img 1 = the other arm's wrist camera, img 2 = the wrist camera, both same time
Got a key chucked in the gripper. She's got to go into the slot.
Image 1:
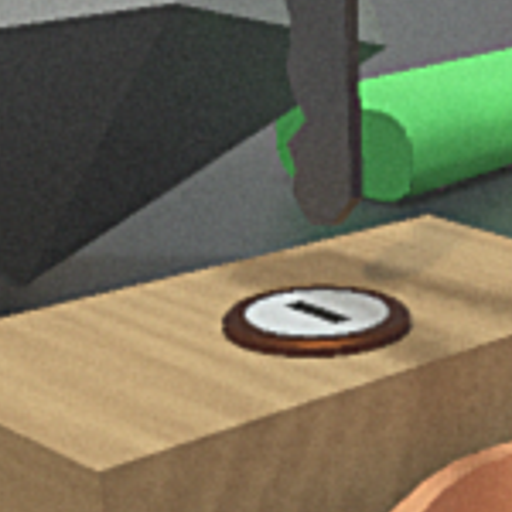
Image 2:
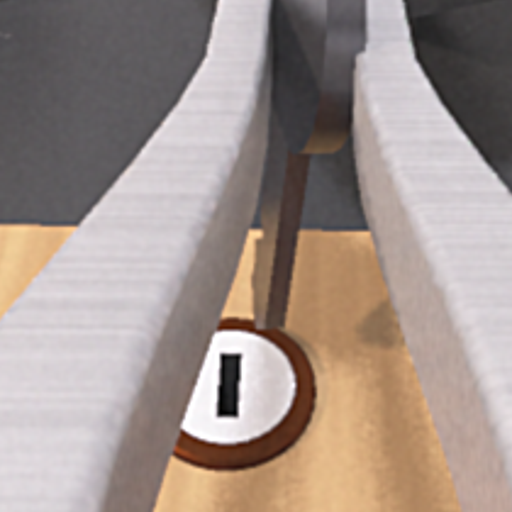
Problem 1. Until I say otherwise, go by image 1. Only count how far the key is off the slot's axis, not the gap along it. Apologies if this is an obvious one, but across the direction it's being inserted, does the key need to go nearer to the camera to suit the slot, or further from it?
nearer
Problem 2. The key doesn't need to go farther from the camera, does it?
No, it doesn't.
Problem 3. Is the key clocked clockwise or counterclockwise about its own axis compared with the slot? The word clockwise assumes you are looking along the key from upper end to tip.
Counterclockwise
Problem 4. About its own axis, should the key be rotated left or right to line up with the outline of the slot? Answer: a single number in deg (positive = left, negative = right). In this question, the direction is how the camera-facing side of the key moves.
12
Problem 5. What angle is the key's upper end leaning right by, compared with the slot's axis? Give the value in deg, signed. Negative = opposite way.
1
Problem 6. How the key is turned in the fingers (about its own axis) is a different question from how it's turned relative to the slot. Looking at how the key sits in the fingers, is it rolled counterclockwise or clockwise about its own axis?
Counterclockwise
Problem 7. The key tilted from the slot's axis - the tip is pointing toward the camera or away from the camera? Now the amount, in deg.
Toward, 8 deg
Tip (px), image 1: (326,224)
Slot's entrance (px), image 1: (317,312)
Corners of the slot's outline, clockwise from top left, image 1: (281,305), (300,300), (354,319), (335,324)
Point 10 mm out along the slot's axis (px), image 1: (312,216)
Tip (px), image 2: (264,319)
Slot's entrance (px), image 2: (229,385)
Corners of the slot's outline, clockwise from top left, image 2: (219,352), (242,353), (238,418), (215,418)
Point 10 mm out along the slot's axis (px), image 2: (226,326)
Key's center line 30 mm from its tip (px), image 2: (296,84)
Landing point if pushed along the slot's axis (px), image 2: (264,365)
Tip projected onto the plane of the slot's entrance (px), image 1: (329,298)
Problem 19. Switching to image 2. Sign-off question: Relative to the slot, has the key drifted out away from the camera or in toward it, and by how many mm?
Out away from the camera, 2.3 mm
